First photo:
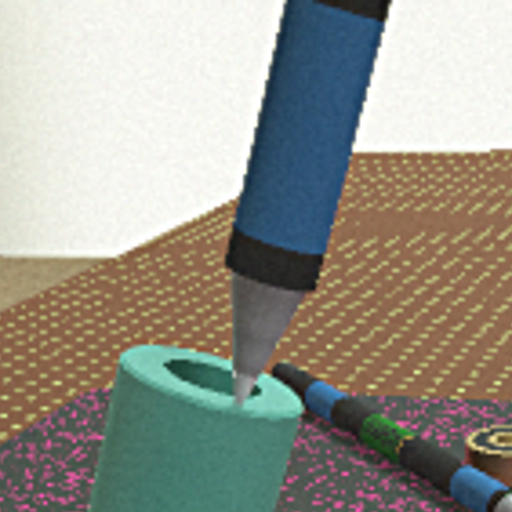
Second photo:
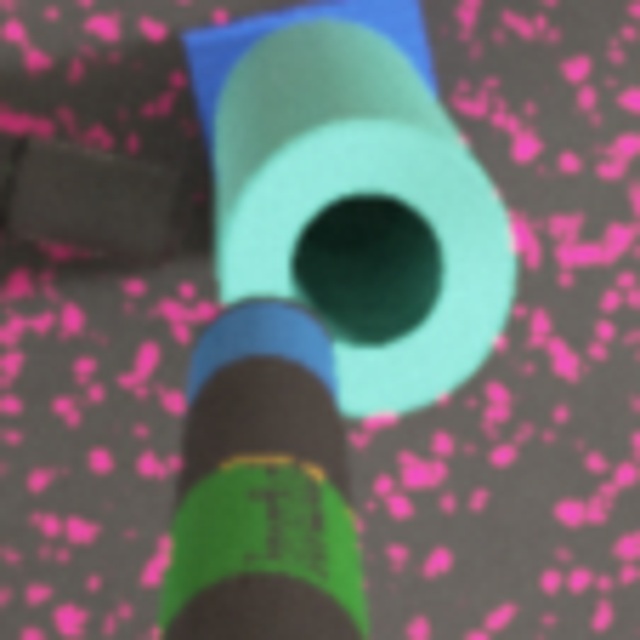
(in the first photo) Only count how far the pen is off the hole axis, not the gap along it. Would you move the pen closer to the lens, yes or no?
No
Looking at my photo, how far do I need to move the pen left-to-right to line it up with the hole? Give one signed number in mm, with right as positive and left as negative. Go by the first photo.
-2.8 mm
